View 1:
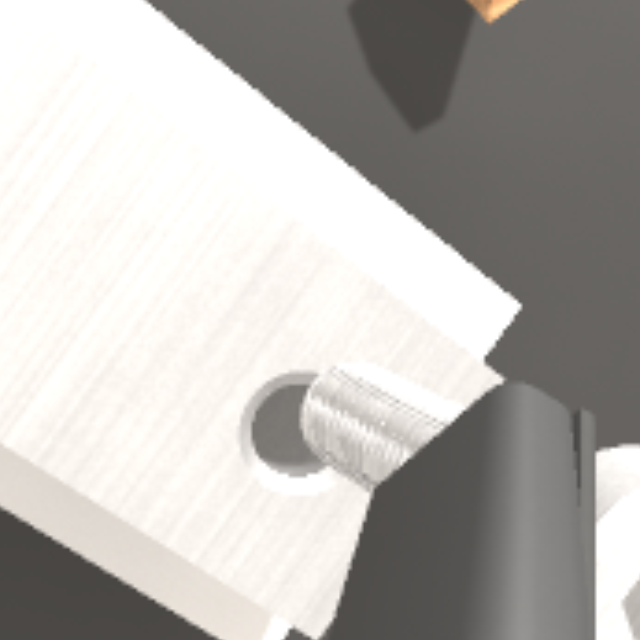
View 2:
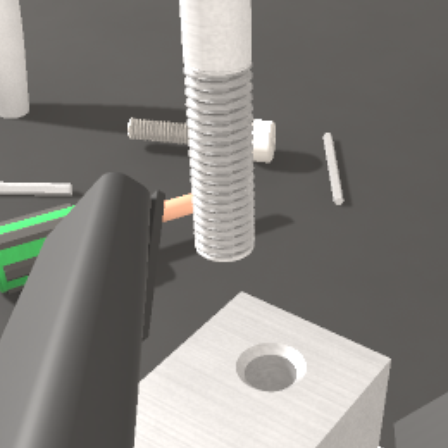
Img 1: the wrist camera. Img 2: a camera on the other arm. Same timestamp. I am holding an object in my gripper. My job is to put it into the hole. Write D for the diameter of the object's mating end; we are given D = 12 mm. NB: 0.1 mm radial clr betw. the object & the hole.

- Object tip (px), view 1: (351, 415)
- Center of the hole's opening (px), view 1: (302, 434)
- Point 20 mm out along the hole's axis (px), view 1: (341, 467)
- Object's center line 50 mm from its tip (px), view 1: (547, 526)
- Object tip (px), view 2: (224, 246)
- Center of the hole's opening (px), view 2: (271, 366)
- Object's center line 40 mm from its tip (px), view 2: (217, 44)
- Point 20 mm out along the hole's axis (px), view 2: (271, 299)
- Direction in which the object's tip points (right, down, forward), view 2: [-0.02, 0.75, 0.66]
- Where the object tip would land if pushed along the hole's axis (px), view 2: (229, 376)
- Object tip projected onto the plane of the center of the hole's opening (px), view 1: (277, 360)

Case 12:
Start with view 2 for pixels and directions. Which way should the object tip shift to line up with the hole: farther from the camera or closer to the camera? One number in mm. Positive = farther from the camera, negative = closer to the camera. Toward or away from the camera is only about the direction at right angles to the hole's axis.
3.2

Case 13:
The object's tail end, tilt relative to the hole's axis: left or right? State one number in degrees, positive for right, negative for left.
0

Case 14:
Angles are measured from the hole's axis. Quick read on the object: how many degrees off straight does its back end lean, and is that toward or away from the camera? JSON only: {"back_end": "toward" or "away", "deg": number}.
{"back_end": "away", "deg": 4}

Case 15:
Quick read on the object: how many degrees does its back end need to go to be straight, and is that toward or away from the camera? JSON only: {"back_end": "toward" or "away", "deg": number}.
{"back_end": "toward", "deg": 4}
